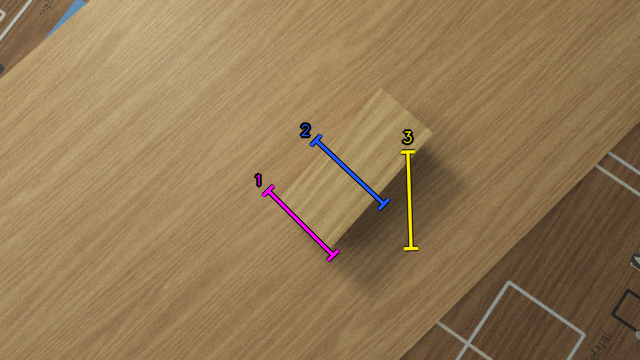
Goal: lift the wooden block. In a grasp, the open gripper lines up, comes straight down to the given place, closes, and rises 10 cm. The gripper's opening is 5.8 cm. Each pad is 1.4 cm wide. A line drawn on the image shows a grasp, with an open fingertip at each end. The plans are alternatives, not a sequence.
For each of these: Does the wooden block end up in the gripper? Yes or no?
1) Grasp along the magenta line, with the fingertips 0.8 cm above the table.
Yes
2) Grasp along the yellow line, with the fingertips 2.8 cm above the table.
No
